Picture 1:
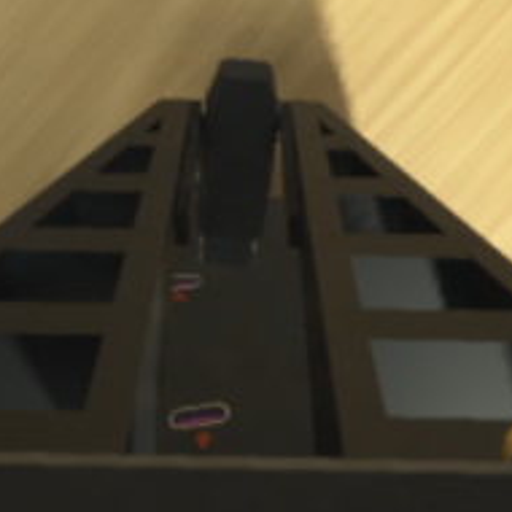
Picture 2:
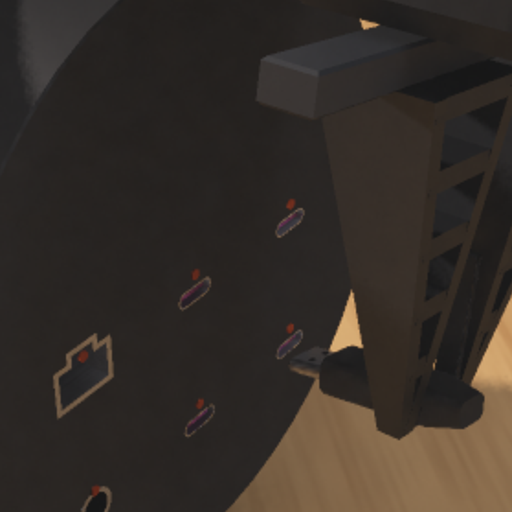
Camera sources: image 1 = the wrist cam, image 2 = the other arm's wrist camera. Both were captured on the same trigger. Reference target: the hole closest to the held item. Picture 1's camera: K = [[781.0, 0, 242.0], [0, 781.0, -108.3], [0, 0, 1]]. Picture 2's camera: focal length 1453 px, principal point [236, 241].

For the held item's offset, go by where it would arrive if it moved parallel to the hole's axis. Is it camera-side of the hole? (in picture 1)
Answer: No.

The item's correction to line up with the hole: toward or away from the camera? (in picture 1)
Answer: Toward

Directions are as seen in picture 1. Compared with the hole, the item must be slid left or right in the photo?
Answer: Left

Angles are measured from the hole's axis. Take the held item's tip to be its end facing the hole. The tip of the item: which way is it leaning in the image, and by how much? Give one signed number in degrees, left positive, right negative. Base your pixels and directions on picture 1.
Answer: 4°

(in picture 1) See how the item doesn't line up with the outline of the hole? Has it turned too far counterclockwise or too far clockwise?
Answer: clockwise

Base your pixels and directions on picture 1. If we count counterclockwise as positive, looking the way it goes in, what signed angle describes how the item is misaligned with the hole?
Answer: -12°

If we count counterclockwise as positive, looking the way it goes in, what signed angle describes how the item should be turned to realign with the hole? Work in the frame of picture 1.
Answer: 12°

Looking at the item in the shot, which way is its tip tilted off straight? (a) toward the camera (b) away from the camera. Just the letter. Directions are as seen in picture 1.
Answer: b
